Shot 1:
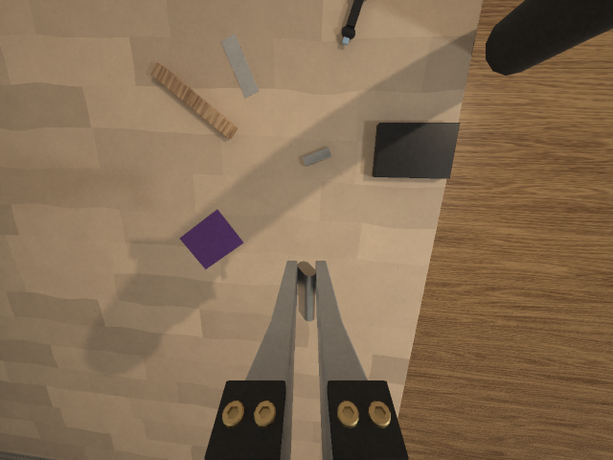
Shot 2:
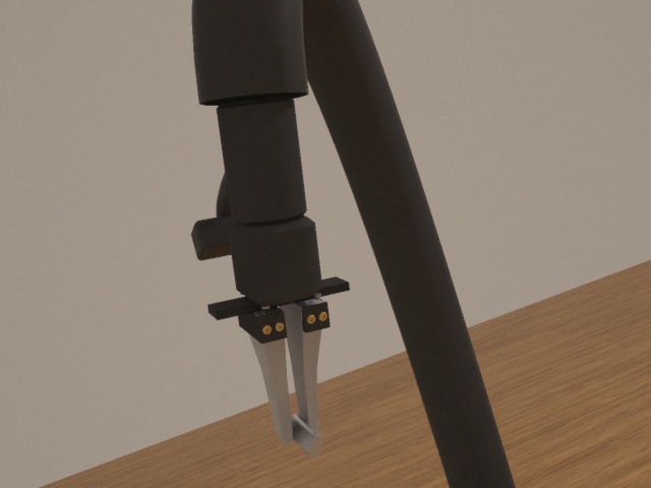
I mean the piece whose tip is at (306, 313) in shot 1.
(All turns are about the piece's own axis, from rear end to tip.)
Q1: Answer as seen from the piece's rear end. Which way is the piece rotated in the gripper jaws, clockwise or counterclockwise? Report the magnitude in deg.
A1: counterclockwise, 31°
